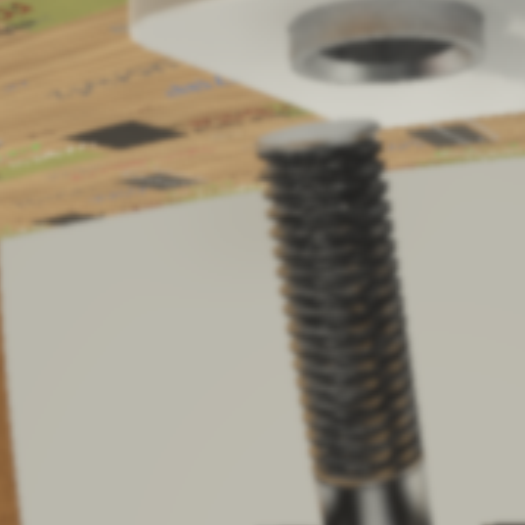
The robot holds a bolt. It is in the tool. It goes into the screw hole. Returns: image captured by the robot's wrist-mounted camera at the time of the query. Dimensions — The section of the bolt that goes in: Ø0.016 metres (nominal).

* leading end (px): [316, 130]

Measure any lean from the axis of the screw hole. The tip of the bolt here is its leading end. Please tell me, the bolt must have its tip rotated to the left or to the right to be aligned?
To the right.
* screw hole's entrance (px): [387, 61]
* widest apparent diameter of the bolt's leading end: 121 px
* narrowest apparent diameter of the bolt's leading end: 17 px
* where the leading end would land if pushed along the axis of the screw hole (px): [313, 61]
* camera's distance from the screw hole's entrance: 13.6 cm

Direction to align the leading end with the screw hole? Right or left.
right

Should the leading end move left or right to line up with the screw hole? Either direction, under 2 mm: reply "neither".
right
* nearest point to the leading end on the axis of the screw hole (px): [391, 129]
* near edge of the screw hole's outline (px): [389, 42]

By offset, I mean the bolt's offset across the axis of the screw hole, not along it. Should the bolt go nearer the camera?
No

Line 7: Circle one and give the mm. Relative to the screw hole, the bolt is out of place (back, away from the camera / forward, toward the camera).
Forward, toward the camera, 2 mm

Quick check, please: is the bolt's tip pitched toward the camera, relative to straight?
Yes

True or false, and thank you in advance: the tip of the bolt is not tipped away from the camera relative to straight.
True
